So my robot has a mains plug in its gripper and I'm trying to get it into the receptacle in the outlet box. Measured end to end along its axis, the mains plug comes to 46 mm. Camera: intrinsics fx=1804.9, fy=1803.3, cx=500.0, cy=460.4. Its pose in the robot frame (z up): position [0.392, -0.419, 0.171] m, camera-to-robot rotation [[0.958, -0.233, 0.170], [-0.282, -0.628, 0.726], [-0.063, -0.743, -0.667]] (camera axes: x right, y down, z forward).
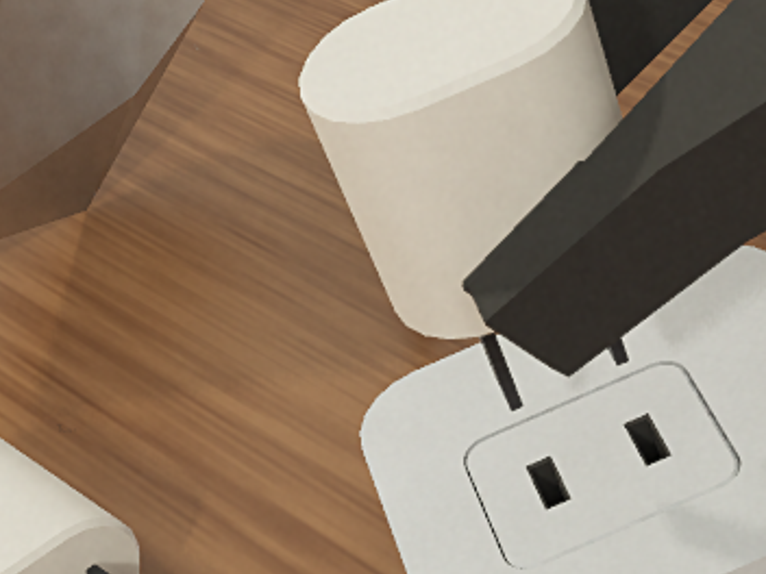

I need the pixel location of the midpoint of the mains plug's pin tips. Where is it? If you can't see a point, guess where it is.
(562, 371)

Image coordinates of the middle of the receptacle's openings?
(597, 460)

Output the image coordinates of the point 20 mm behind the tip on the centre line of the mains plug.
(513, 237)

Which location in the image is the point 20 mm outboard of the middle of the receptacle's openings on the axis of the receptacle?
(553, 339)

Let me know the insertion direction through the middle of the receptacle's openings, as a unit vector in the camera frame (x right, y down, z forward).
[0.28, 0.67, 0.69]

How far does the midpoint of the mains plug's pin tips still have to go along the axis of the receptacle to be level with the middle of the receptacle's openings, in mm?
15.0 mm

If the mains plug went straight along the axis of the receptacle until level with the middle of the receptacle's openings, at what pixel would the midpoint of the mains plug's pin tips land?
(595, 461)

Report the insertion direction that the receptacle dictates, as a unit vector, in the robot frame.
[0.23, 0.00, -0.97]

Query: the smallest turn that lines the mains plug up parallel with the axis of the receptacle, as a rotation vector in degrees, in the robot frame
[0, 0, 0]

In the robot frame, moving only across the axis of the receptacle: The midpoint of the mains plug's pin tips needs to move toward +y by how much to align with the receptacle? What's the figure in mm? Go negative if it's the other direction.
0.0

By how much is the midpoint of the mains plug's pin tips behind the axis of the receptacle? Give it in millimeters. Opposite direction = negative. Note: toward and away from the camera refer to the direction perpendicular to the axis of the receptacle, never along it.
0.0

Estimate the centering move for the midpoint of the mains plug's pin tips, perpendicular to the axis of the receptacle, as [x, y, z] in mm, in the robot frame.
[0.2, 0.0, 0.1]

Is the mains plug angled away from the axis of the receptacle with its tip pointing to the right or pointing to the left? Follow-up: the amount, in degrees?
0 degrees

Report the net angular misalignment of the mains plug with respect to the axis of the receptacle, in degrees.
0
